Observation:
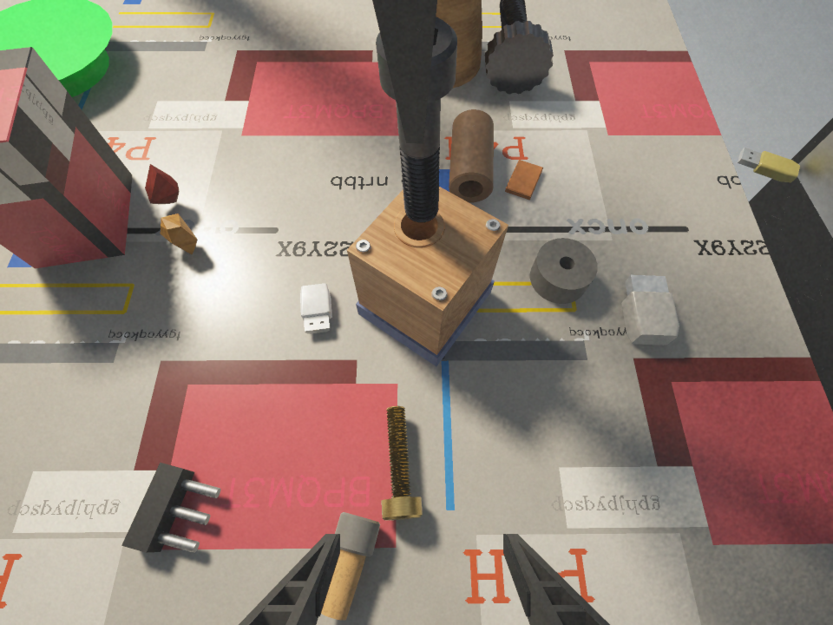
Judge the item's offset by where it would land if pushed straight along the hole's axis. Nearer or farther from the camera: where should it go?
nearer
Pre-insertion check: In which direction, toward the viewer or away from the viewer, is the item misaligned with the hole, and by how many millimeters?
Away from the viewer, 3.7 mm
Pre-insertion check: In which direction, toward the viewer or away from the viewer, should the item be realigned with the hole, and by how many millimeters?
Toward the viewer, 3.7 mm
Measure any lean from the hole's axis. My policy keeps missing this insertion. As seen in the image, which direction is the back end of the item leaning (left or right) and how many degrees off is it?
Left, 2 degrees
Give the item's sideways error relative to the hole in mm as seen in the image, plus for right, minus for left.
+0.9 mm
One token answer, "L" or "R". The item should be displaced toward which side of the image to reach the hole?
L
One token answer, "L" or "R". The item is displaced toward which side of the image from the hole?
R
